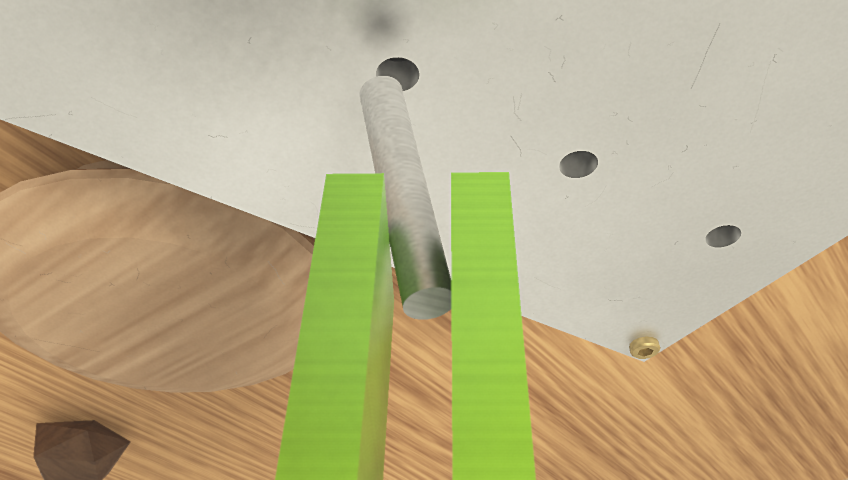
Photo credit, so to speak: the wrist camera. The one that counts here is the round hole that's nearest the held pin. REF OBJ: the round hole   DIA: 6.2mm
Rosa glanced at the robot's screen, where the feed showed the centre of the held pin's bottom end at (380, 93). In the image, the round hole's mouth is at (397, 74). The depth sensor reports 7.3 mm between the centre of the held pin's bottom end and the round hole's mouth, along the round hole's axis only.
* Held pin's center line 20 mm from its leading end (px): (405, 201)
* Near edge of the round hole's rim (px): (398, 57)
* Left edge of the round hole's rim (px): (375, 74)
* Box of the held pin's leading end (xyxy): [359, 75, 402, 109]
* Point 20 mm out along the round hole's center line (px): (397, 176)
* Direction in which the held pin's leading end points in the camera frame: [-0.18, -0.76, 0.63]
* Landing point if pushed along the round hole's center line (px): (381, 58)
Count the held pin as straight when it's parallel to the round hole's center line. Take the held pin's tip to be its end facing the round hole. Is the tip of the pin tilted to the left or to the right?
The tip is tilted to the left.
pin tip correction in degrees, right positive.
9
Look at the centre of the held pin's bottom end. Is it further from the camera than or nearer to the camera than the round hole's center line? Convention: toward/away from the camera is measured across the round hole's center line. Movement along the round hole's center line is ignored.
Nearer
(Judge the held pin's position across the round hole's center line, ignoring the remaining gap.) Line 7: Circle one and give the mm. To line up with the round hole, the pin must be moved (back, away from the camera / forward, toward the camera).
Back, away from the camera, 3 mm
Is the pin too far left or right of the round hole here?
left
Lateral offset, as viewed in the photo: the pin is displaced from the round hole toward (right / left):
Left
